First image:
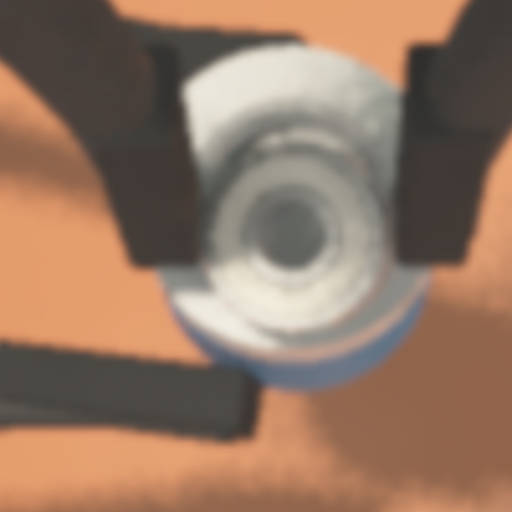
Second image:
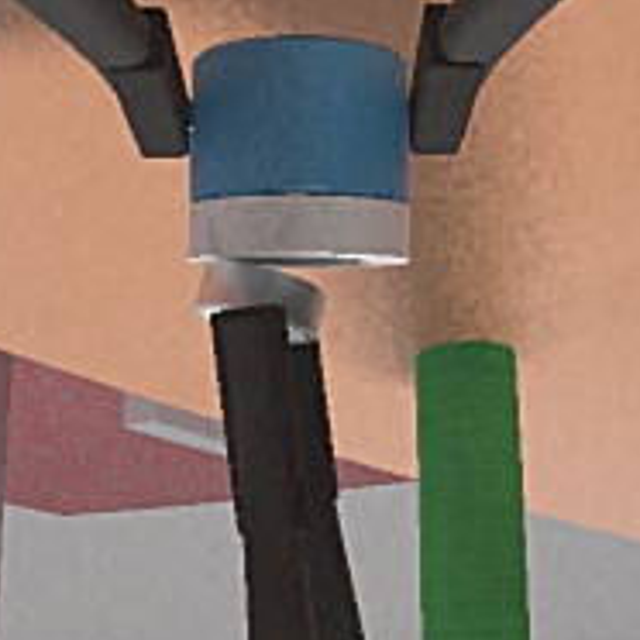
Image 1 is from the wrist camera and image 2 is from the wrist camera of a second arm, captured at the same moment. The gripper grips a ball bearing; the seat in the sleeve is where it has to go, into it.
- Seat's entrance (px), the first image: [290, 194]
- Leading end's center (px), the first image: [307, 238]
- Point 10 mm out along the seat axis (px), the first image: [288, 169]
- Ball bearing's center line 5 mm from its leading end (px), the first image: [295, 236]
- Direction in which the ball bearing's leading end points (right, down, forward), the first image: [0.22, 0.02, 0.98]
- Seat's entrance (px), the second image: [299, 261]
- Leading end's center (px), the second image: [265, 282]
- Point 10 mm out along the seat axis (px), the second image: [298, 327]
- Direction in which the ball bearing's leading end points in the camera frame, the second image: [0.23, -0.92, 0.30]
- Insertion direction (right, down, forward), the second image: [0.00, -0.99, 0.13]
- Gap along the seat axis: 3.0 mm
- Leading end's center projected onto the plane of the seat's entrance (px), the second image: [265, 262]
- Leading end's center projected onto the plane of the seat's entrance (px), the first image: [307, 244]
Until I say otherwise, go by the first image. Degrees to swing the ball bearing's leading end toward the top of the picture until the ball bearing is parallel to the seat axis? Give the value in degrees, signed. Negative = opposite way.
-11
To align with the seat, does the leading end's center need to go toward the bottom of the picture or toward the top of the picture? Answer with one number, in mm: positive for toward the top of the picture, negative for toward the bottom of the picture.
5.4
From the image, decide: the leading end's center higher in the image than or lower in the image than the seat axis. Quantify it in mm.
5.4 mm lower
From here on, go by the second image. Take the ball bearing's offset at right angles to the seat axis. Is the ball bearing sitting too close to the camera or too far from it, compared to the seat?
Too far
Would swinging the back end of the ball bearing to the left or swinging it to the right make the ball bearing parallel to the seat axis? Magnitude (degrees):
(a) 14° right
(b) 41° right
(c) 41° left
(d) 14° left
a
